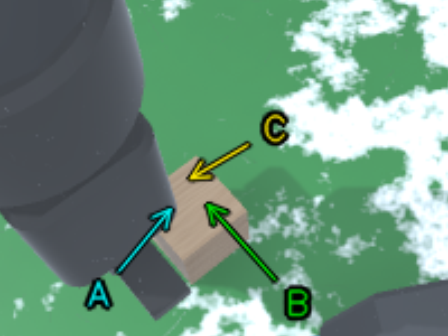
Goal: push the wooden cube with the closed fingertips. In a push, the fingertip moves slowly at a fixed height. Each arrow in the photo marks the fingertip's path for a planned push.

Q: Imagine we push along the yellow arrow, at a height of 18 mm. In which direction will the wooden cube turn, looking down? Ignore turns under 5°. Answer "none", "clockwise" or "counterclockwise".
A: counterclockwise

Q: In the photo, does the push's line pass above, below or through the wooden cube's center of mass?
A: Above it

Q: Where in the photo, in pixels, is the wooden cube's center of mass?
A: (194, 221)

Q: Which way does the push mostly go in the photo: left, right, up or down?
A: left
